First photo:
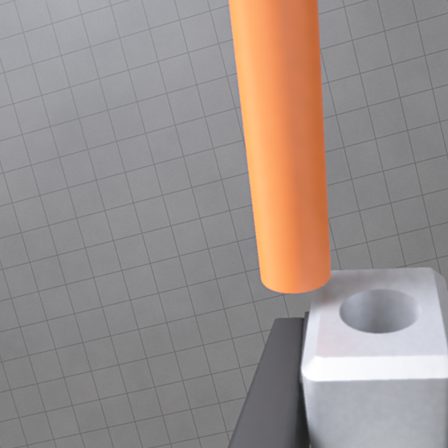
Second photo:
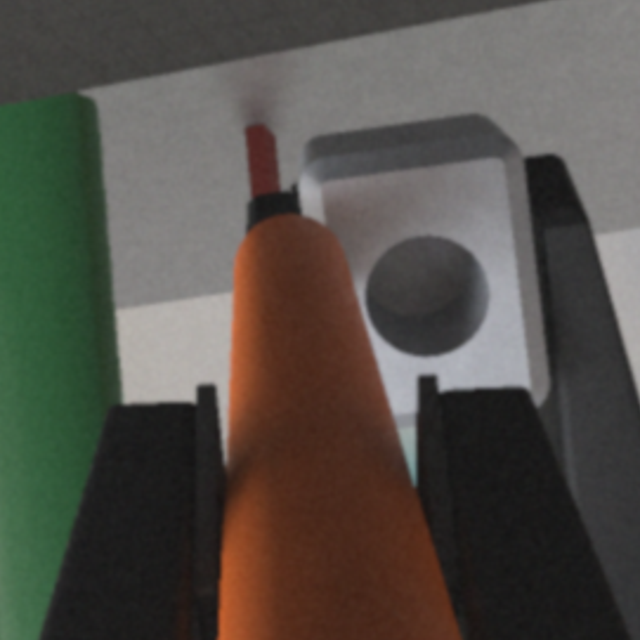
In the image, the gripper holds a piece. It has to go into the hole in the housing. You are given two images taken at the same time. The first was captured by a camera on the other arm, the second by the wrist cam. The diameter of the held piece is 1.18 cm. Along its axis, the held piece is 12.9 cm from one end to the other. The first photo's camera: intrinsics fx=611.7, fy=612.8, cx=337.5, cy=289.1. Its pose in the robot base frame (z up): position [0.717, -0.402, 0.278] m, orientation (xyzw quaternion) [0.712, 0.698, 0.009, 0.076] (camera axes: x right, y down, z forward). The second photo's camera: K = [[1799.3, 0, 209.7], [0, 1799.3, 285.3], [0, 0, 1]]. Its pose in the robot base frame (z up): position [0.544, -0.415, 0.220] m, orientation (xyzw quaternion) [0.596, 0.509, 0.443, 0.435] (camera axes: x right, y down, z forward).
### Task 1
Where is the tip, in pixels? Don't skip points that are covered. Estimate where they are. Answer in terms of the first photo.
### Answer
(296, 275)

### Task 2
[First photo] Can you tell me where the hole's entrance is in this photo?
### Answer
(379, 310)

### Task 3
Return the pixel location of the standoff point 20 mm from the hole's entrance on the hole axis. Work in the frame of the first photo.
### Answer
(376, 194)

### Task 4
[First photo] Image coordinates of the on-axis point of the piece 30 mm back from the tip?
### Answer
(281, 92)

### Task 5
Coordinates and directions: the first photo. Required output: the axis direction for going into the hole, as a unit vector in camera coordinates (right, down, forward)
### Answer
[0.06, 0.86, 0.51]

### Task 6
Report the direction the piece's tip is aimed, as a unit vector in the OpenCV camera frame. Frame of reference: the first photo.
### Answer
[0.04, 0.86, 0.52]

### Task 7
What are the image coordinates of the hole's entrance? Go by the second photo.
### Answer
(427, 296)

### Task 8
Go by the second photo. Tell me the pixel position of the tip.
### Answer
(290, 269)

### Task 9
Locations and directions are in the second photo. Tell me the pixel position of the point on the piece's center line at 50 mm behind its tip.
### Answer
(305, 388)

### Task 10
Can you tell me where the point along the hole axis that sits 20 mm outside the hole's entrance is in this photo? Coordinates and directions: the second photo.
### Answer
(442, 338)

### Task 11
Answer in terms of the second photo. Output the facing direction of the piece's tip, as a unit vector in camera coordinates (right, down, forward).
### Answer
[0.02, -0.19, 0.98]

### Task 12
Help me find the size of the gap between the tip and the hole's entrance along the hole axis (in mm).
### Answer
4 mm

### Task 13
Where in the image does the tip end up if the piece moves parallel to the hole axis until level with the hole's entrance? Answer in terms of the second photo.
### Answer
(290, 262)

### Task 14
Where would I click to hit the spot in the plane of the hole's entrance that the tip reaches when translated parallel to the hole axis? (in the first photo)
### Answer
(298, 294)

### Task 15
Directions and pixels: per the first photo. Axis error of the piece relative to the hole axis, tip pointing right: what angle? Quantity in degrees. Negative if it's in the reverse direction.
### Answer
-1

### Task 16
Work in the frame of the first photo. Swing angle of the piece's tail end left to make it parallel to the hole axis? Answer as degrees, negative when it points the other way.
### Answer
1

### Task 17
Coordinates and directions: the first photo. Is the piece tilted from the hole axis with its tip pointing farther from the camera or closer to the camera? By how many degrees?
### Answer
0°

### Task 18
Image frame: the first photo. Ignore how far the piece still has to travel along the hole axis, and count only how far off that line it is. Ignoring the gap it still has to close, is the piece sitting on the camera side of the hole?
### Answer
No

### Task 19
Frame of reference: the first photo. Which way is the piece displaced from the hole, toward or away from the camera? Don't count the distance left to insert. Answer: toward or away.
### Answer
away
